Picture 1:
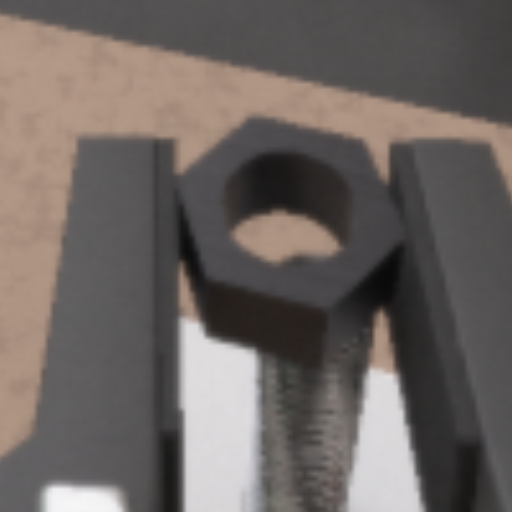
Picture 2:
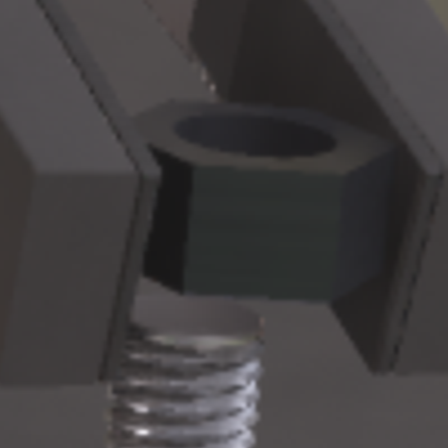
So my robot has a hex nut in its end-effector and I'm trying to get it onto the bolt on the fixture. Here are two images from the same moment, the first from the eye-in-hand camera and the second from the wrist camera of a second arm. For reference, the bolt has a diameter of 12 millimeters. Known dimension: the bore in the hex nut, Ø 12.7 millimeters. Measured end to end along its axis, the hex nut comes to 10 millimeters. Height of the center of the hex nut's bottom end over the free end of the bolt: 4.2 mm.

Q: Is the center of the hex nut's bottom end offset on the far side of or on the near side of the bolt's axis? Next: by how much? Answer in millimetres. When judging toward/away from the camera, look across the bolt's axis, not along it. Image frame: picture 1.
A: 0 mm
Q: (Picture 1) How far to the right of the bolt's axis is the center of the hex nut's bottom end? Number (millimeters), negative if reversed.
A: -4
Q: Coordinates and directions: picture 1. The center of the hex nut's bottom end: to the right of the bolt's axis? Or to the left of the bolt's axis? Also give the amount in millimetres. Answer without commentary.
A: 4 mm left
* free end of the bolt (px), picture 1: (317, 301)
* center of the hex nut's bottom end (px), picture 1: (283, 268)
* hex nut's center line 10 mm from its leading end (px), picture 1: (288, 207)
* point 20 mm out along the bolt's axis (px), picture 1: (331, 178)
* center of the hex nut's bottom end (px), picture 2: (242, 264)
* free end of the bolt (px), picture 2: (190, 314)
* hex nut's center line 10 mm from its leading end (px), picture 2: (254, 138)
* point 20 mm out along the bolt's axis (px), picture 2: (214, 60)
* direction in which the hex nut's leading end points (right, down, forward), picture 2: [-0.10, 0.94, 0.34]
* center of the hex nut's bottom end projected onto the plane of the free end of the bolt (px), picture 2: (236, 317)
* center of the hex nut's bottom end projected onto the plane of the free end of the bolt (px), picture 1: (281, 292)
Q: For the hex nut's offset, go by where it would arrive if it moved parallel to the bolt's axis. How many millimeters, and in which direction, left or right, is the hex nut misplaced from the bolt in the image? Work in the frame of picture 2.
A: 4 mm, right
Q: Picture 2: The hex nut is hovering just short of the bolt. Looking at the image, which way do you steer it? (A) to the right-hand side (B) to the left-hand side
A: B
